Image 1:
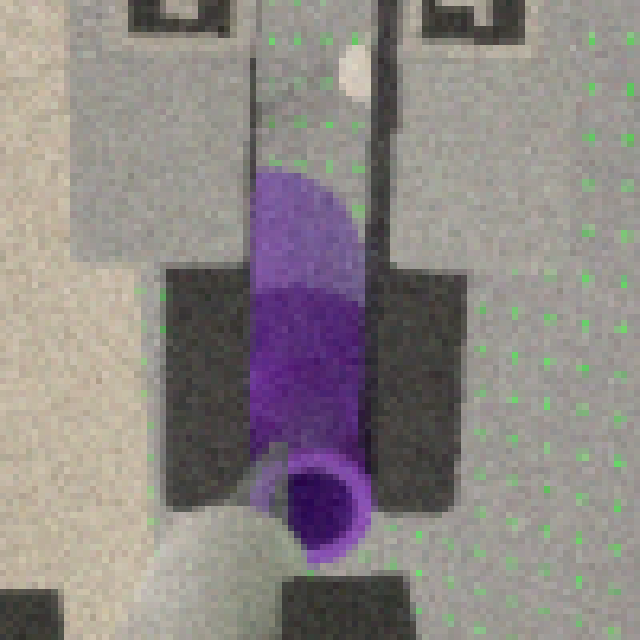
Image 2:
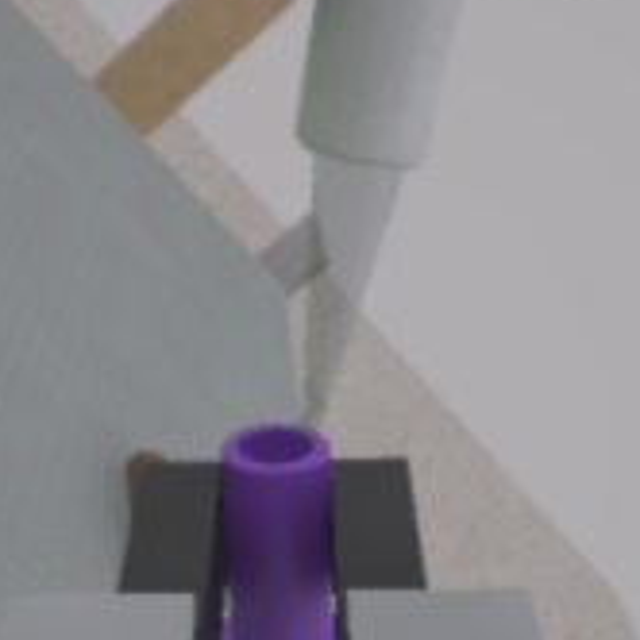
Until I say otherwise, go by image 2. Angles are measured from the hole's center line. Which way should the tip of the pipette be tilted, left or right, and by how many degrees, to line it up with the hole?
Right, 10 degrees

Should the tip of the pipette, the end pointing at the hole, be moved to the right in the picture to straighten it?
Yes

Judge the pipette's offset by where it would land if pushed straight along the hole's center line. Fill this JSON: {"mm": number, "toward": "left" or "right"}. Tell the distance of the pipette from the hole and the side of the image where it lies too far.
{"mm": 4.5, "toward": "right"}

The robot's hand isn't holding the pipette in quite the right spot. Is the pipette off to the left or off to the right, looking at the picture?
It's off to the right.

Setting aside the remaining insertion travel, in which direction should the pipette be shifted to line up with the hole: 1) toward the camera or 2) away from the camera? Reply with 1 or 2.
2
